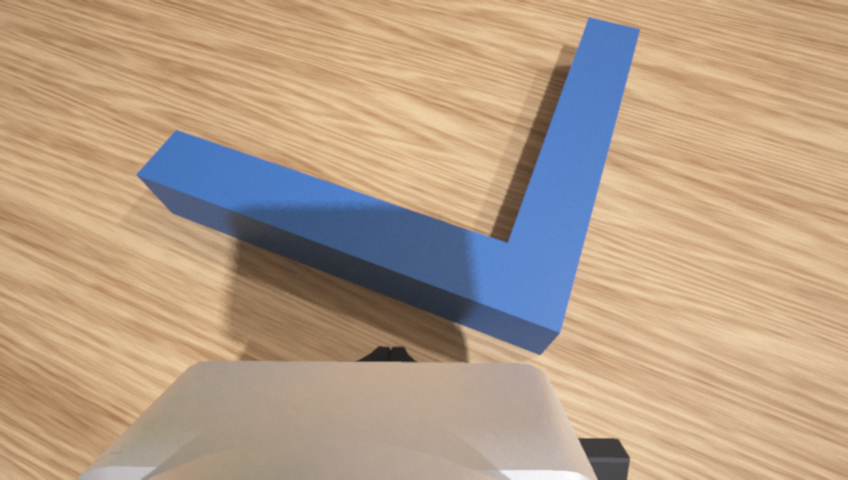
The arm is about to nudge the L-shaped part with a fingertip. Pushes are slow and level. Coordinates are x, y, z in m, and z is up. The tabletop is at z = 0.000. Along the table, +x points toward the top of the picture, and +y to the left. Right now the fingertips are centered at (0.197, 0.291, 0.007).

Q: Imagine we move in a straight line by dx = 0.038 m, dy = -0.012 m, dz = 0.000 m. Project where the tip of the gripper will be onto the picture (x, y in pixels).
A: (431, 240)

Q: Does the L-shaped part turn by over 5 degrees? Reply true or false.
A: false
